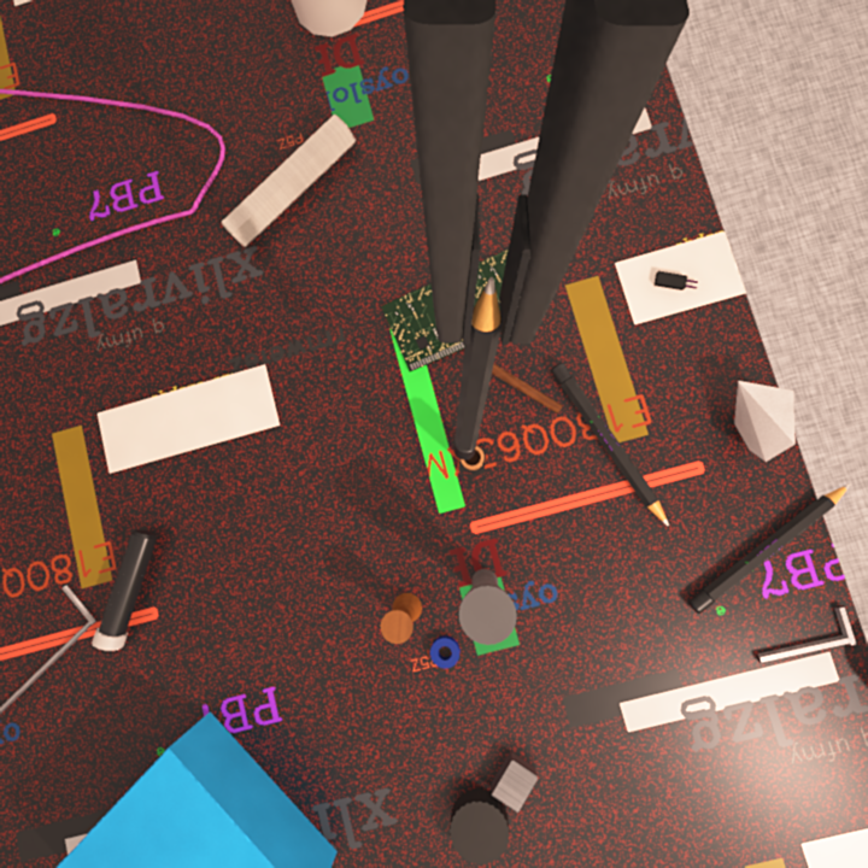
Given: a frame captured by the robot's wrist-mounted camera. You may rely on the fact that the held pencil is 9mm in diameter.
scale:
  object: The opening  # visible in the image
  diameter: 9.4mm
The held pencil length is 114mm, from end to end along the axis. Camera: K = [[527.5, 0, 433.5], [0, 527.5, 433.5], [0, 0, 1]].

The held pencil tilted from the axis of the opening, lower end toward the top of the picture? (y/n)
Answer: No
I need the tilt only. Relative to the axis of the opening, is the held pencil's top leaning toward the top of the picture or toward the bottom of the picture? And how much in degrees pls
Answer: 17° up
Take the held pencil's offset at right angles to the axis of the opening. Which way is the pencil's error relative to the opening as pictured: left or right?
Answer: Left
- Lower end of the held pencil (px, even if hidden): (464,451)
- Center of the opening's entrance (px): (472,457)
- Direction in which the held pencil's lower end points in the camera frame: [0.00, 0.37, 0.93]
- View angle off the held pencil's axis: 20°
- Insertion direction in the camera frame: [0.08, 0.09, 0.99]
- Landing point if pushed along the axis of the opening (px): (466,457)
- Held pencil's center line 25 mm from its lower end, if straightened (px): (462,447)
